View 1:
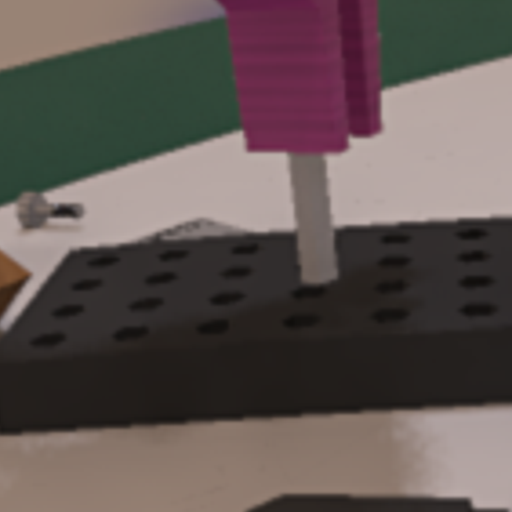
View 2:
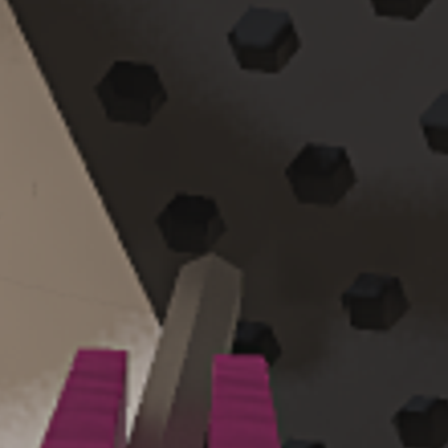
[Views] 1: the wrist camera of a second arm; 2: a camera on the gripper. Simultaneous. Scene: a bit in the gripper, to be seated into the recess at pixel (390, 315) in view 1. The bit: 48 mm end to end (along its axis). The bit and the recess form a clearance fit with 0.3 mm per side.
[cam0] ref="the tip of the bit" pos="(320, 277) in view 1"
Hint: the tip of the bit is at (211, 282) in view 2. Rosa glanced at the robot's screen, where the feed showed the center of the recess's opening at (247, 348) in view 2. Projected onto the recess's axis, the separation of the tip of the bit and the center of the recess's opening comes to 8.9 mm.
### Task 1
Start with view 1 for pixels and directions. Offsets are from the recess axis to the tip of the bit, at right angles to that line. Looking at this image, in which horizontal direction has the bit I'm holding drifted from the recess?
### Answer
To the left.
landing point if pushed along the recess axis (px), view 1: (324, 317)
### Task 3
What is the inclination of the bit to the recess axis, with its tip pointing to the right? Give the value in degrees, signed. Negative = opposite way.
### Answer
0
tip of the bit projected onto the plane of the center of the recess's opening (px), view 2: (213, 253)
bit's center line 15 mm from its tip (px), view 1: (312, 211)
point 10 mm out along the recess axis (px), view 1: (386, 269)
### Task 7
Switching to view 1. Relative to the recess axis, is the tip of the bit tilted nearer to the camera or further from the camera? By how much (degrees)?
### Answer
6 deg further
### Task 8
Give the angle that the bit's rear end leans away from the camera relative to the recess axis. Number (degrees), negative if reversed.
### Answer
-6
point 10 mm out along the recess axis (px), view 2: (247, 386)
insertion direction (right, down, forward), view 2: [0.05, -0.32, 0.95]
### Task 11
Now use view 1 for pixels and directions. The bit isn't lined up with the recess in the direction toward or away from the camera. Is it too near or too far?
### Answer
Too far
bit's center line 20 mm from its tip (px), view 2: (189, 367)
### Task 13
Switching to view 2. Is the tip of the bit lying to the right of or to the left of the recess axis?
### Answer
left
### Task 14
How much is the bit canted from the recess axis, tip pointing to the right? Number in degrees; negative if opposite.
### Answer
+6
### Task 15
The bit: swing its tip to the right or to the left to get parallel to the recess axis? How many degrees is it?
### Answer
6 deg left
